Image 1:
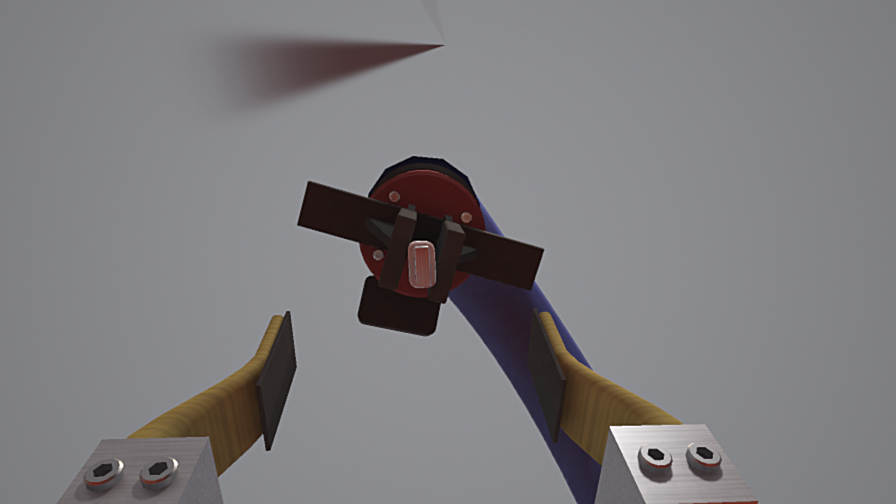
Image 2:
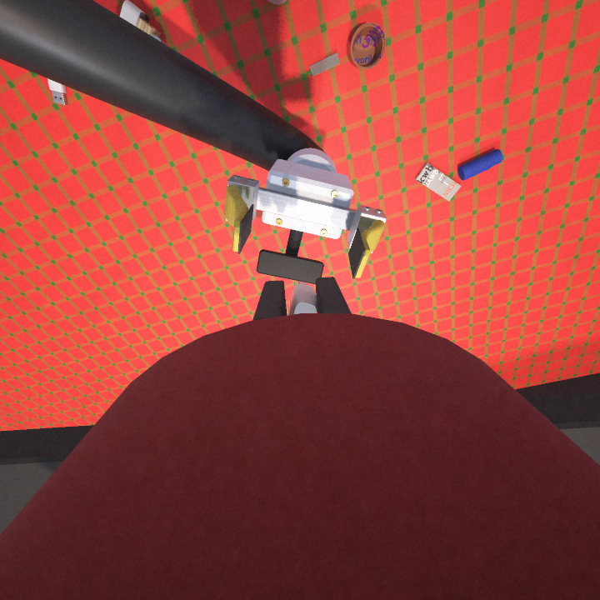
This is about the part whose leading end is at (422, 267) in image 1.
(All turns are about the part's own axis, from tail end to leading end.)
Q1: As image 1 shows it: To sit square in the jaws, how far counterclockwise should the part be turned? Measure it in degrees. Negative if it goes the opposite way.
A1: -19
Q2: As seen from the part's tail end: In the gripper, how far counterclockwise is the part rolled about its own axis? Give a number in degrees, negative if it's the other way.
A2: -19
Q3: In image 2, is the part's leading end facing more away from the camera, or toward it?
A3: away
